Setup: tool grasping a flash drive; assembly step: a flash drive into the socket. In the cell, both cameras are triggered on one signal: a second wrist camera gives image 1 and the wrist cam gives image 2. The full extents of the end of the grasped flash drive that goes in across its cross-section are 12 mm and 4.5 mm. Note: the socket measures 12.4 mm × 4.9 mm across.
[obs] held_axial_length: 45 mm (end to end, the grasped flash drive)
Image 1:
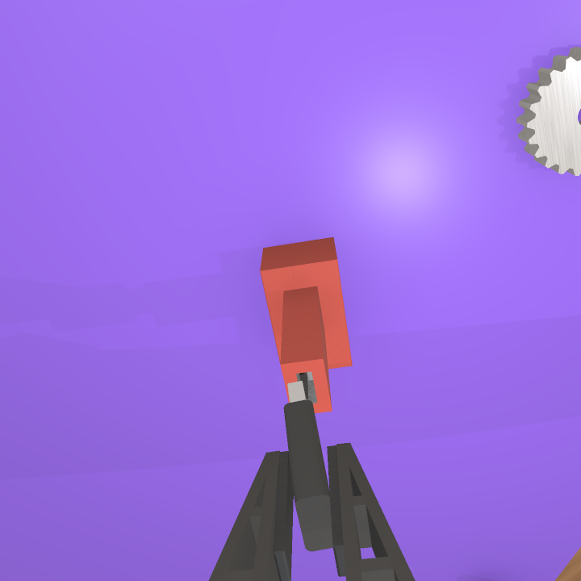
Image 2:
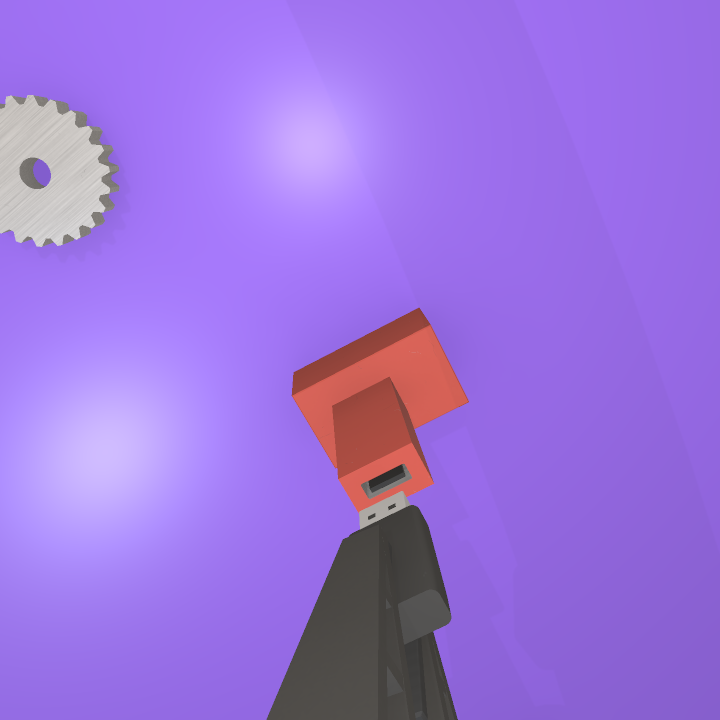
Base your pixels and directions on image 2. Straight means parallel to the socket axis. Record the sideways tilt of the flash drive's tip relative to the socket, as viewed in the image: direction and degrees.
Right, 2°
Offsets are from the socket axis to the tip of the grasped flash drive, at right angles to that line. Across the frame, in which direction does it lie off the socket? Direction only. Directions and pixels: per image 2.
left
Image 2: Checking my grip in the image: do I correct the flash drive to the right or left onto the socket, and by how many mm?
Right, 1.8 mm
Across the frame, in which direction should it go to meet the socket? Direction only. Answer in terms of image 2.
right
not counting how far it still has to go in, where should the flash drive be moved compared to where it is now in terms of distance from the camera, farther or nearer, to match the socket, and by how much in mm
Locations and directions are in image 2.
nearer, 3.1 mm
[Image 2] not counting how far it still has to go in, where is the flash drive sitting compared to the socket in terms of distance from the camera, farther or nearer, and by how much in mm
farther, 3.1 mm
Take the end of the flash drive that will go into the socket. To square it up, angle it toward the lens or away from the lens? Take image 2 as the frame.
Toward the lens
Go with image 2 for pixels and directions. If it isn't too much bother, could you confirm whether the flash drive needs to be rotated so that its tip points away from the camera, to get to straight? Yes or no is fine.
No
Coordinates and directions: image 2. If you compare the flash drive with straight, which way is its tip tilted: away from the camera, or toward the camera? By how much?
Away from the camera, 5 degrees
